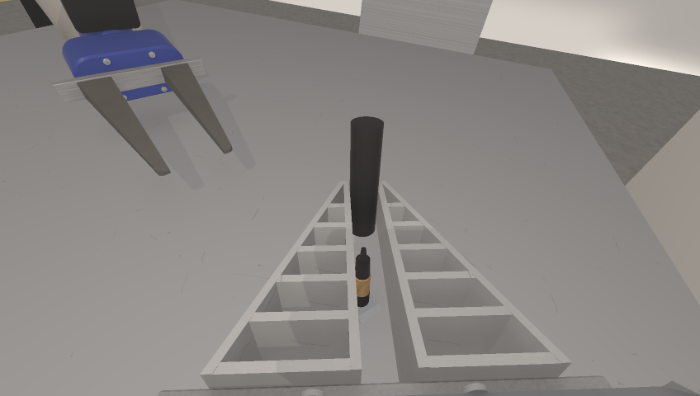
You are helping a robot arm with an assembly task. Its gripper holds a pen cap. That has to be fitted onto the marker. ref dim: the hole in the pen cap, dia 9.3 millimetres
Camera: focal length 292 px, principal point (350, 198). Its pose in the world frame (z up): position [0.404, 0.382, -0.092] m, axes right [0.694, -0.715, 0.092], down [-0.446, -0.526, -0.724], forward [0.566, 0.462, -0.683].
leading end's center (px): (362, 228)
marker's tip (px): (363, 248)
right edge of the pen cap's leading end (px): (374, 229)
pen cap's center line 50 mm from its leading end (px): (366, 134)
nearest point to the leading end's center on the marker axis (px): (364, 228)
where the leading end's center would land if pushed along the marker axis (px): (361, 248)
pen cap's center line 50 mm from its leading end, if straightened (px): (366, 134)
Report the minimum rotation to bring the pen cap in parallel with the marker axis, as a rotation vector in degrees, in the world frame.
[0, 0, 0]
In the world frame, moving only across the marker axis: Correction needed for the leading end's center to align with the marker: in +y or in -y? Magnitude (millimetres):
-y, 1.1 mm
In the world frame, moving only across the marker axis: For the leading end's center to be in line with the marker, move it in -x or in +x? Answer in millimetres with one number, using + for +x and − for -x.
0.9
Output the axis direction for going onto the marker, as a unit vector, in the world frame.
[-0.03, -0.14, -0.99]
